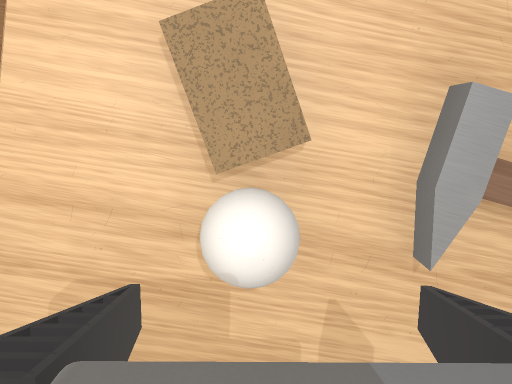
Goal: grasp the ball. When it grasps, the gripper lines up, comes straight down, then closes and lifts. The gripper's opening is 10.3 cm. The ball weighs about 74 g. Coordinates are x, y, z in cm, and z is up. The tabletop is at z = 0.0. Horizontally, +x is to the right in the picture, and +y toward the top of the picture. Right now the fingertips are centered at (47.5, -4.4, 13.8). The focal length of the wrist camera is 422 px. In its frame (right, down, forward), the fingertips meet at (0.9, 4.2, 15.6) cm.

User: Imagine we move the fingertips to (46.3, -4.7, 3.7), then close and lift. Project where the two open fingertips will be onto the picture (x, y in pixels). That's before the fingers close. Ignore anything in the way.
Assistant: (164, 240) and (334, 241)

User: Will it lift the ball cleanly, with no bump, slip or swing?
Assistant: Yes.

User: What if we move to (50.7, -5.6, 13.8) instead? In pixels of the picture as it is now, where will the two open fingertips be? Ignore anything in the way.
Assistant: (226, 337) and (500, 338)

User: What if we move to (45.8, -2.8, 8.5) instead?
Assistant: (134, 230) and (345, 231)

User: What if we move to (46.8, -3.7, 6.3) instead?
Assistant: (163, 235) and (353, 236)

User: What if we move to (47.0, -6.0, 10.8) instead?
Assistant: (148, 312) and (378, 313)

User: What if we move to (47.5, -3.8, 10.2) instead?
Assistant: (161, 259) and (389, 261)

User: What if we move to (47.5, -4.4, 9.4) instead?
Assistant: (165, 265) and (383, 267)

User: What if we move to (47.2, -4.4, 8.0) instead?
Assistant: (165, 256) and (369, 258)
